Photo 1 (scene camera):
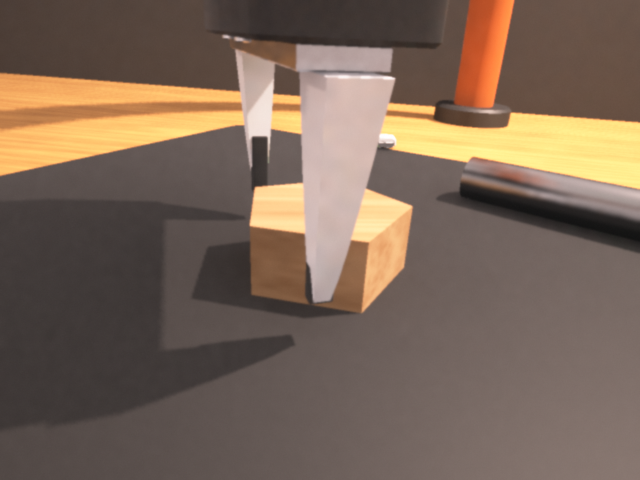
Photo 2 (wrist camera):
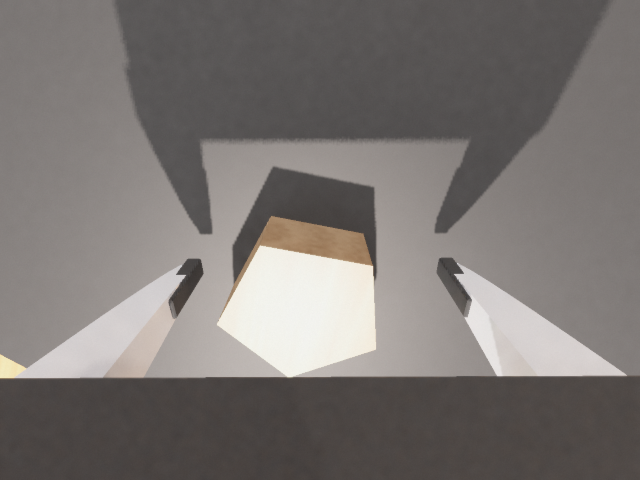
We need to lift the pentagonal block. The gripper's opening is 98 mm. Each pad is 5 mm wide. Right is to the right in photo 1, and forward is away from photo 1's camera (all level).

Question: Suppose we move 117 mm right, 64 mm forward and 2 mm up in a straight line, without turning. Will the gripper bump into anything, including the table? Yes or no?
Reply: No
